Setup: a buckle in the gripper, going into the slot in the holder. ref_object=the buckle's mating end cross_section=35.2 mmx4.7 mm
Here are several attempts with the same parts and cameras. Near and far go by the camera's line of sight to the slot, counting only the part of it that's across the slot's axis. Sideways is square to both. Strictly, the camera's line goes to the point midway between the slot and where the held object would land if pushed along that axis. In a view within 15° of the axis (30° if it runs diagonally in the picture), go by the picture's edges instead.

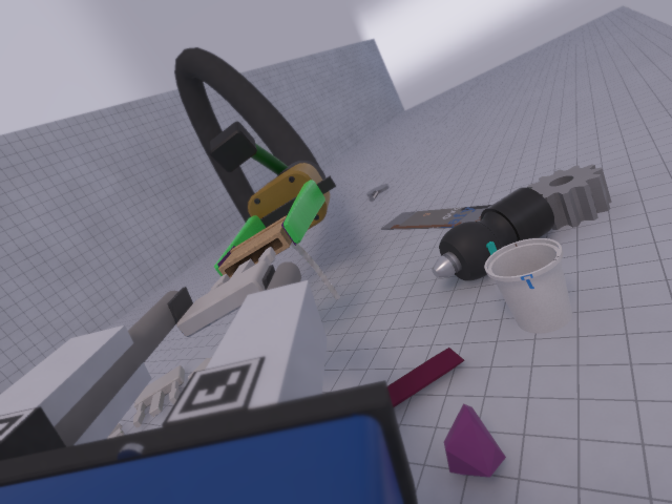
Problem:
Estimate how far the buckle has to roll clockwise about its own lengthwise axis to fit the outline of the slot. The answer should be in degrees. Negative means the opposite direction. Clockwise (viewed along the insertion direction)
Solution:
0
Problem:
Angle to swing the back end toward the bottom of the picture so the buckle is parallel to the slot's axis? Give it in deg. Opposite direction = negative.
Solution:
0
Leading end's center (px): (248, 265)
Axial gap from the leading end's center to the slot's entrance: 11.2 mm

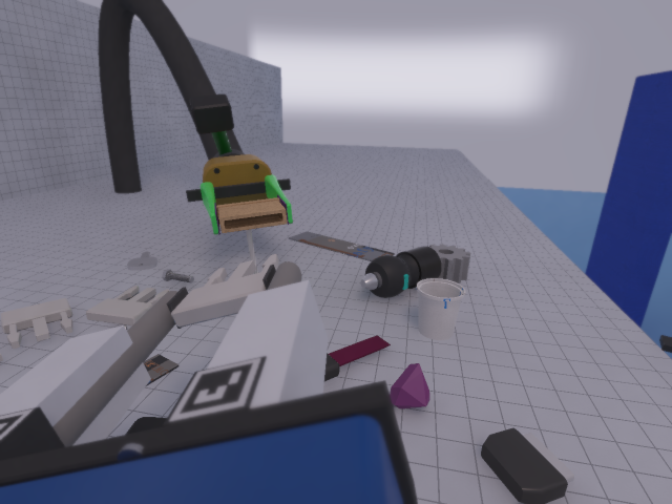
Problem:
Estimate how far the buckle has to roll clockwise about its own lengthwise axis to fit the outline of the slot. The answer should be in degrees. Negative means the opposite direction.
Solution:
12
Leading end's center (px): (248, 265)
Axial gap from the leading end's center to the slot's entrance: 48.6 mm

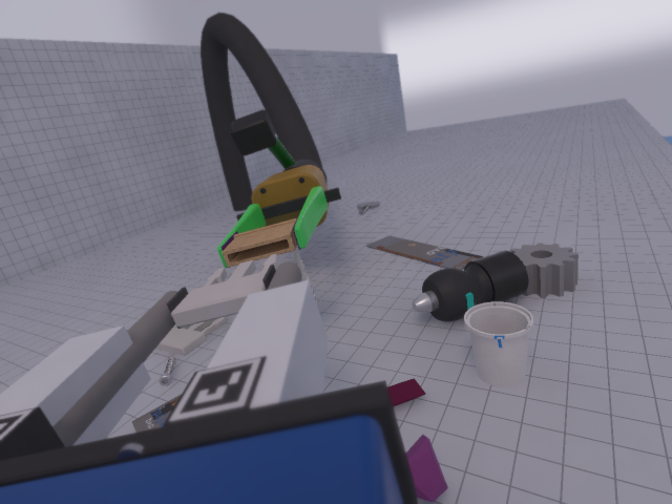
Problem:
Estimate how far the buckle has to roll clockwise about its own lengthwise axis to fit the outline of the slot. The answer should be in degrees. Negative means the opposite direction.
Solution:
0
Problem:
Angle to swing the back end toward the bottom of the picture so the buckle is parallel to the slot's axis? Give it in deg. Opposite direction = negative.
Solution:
0
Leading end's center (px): (248, 265)
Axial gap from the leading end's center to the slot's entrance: 22.2 mm

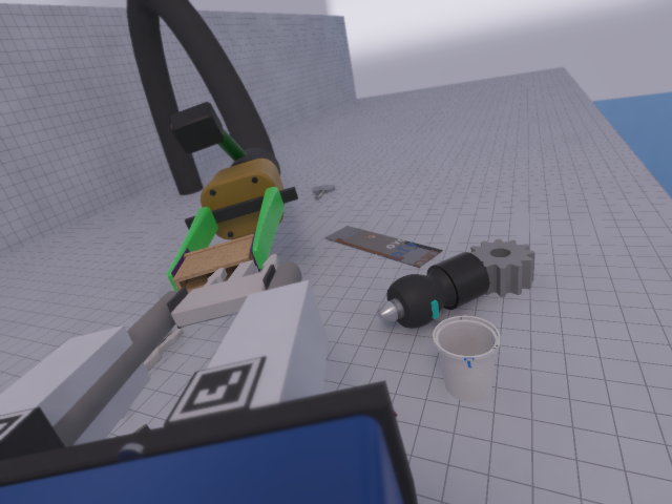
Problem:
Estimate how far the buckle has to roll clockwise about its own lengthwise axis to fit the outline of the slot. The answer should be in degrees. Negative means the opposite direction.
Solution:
0
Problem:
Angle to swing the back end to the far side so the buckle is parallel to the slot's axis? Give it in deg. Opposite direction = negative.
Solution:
2
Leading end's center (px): (248, 265)
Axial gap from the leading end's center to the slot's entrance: 1.9 mm

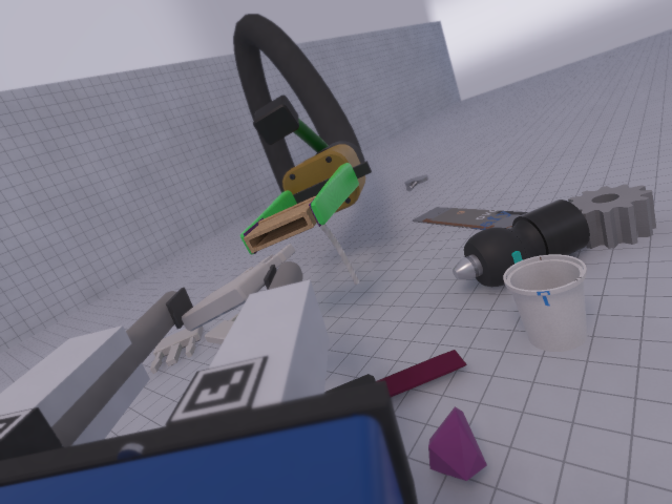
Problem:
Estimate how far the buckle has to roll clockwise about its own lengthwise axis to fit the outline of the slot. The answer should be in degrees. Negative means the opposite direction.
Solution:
9
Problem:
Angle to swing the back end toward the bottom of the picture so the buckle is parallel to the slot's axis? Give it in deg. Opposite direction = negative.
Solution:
-4
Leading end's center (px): (271, 260)
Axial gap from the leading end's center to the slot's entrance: 23.4 mm

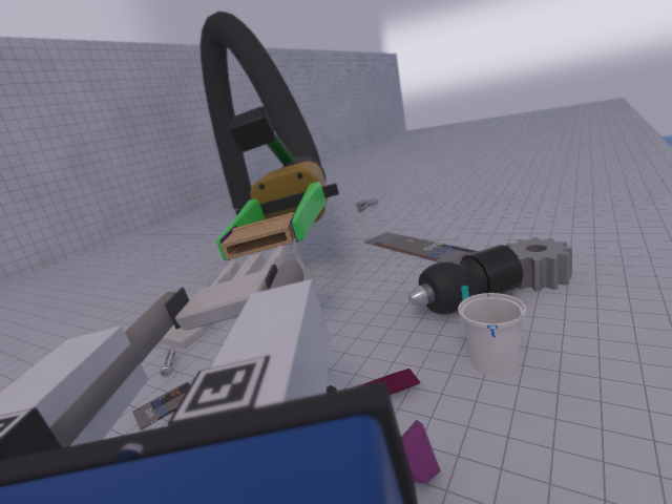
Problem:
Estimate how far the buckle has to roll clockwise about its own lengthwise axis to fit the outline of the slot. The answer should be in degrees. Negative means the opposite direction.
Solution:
6
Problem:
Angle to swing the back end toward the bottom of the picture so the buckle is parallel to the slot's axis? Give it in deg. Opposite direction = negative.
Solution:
-8
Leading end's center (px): (258, 257)
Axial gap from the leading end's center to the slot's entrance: 27.7 mm

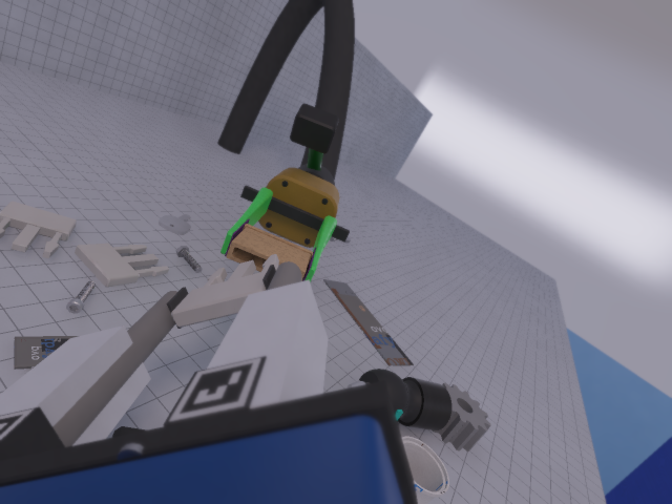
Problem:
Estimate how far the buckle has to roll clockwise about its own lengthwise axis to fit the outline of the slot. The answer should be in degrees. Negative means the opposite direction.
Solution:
39
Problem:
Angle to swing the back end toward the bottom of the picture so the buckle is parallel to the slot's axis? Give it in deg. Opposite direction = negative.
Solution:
0
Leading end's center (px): (248, 265)
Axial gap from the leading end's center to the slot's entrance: 3.3 mm

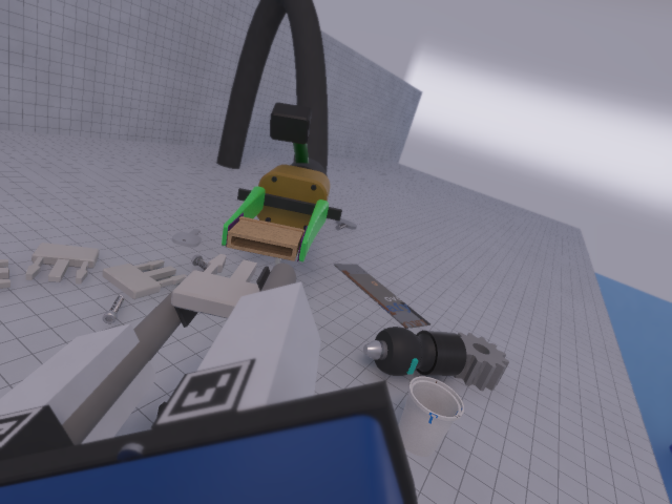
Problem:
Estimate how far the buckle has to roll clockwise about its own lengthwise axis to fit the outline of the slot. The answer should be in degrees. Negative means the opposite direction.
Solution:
-2
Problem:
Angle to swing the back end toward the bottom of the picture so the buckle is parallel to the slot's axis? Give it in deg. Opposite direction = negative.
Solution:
0
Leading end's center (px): (249, 265)
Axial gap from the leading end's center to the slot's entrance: 29.3 mm
